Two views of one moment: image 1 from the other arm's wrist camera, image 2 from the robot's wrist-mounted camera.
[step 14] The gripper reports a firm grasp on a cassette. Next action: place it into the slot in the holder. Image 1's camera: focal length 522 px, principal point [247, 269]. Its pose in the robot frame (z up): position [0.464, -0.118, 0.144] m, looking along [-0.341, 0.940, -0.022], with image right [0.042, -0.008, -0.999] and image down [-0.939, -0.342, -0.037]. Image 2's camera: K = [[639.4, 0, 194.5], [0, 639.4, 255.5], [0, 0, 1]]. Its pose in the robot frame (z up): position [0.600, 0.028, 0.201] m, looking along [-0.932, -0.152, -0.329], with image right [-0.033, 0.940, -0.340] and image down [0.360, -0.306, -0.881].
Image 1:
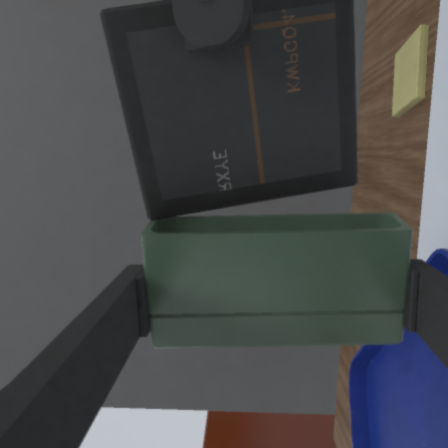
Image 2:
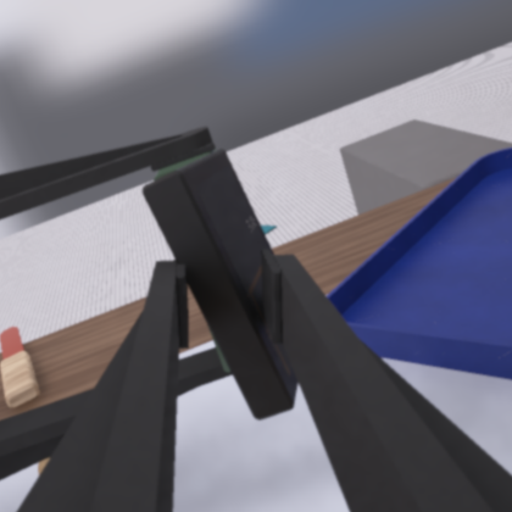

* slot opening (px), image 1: [275, 223]
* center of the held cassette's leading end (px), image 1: [252, 197]
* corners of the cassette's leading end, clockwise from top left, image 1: [151, 209], [346, 175], [356, 185], [150, 220]
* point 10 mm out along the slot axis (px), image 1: [274, 182]
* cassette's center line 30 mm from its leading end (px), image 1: [237, 77]
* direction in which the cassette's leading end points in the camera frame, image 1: [0.12, 0.87, 0.47]
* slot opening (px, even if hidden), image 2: [218, 271]
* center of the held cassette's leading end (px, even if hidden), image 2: [252, 245]
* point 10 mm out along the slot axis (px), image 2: [218, 283]
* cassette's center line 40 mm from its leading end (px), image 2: [225, 289]
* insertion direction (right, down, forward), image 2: [0.05, -0.30, 0.95]
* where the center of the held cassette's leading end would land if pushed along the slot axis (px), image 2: [251, 241]
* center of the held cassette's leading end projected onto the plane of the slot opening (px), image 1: [252, 212]
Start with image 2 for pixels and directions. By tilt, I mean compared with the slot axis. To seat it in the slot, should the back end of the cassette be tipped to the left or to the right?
right
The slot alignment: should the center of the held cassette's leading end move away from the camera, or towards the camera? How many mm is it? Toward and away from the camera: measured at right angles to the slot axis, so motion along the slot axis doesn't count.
away, 8.5 mm
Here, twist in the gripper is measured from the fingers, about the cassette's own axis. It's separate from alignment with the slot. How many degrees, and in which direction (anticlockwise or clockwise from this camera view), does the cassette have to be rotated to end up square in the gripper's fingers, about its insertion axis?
24°, clockwise
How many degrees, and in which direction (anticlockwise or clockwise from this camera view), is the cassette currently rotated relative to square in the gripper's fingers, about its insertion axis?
24°, anticlockwise
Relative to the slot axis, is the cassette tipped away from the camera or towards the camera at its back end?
towards
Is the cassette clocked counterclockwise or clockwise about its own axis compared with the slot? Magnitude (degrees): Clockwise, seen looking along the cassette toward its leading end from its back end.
counterclockwise, 8°
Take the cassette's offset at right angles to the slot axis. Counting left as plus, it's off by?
-9.5 mm
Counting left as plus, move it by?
9.5 mm
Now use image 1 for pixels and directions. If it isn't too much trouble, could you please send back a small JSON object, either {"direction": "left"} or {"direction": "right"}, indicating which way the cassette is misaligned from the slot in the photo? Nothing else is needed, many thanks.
{"direction": "left"}
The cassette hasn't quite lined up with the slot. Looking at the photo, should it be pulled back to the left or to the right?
It should be pulled back to the right.
